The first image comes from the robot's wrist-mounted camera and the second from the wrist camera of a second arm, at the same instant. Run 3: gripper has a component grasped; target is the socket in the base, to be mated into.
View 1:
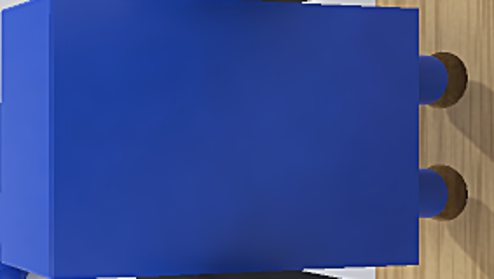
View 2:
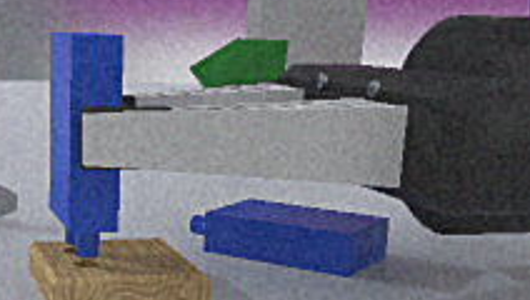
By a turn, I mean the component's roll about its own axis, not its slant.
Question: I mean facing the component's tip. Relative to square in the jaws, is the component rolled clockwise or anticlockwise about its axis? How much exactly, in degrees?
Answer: 0 deg
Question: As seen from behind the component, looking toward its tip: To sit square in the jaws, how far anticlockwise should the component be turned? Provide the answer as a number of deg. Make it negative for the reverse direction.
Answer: 0
